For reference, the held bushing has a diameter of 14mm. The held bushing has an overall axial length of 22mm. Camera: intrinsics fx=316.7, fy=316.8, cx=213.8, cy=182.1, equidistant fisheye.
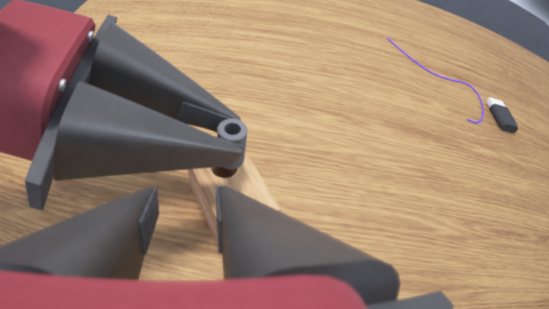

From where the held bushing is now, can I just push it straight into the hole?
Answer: No. Shift the held bushing 3 mm left. Then push it straight in.
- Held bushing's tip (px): (230, 158)
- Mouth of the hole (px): (224, 166)
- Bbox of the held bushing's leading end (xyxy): [217, 147, 244, 169]
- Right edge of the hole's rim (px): (237, 167)
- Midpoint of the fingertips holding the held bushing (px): (237, 141)
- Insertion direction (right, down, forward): [0.01, 0.55, 0.83]
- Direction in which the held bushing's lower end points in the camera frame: [0.01, 0.55, 0.83]
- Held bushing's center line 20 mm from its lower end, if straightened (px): (232, 132)
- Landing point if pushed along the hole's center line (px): (230, 166)
